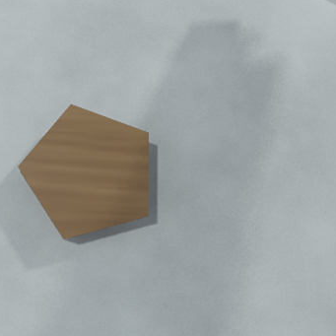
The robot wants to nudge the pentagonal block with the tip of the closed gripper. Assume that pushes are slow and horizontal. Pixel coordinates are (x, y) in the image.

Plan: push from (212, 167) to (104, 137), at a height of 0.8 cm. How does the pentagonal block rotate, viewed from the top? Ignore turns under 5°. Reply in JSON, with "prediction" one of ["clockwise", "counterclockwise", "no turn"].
{"prediction": "counterclockwise"}
